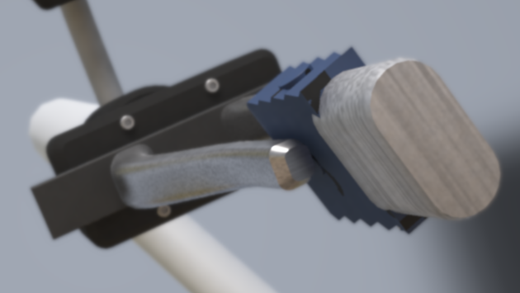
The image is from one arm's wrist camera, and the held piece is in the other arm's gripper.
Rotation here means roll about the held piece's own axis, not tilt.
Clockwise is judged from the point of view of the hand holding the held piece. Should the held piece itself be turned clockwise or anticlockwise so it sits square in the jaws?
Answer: anticlockwise
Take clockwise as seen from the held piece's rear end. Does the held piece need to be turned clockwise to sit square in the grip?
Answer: no
